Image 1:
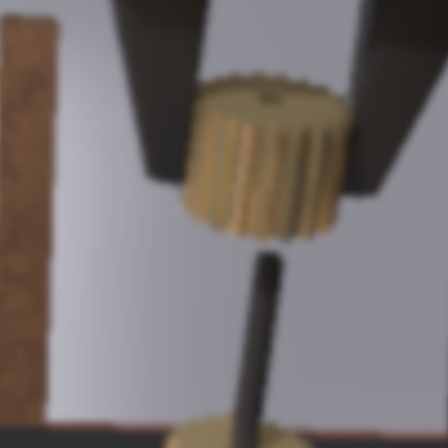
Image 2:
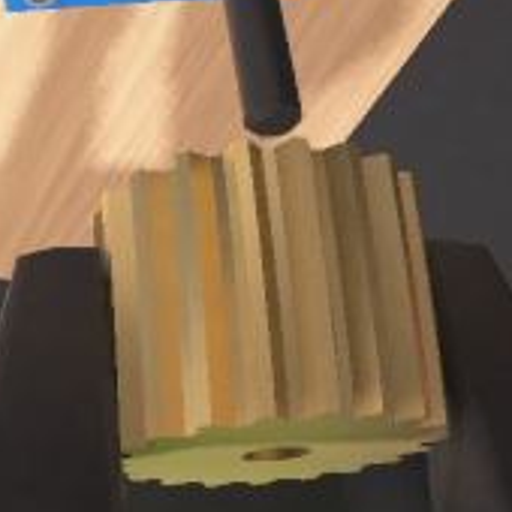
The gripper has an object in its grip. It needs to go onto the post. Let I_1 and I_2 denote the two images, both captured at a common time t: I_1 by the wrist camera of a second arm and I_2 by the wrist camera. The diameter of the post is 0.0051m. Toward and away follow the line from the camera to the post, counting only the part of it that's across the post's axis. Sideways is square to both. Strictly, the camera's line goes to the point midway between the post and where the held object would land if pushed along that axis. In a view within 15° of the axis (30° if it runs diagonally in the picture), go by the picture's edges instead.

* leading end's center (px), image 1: (258, 209)
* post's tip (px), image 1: (270, 254)
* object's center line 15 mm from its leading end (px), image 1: (269, 124)
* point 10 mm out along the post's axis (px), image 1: (278, 198)
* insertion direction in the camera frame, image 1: [-0.08, 0.94, 0.32]
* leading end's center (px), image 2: (254, 210)
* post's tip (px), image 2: (274, 126)
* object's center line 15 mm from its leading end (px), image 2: (272, 397)
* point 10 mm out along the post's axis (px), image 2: (292, 238)
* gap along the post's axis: 7.8 mm
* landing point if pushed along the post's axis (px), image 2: (241, 124)
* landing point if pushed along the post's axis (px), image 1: (252, 252)
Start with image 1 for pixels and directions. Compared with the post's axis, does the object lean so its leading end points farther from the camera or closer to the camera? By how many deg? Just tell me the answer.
farther, 2 deg
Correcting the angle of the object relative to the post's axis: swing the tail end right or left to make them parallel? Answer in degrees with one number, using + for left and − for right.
0
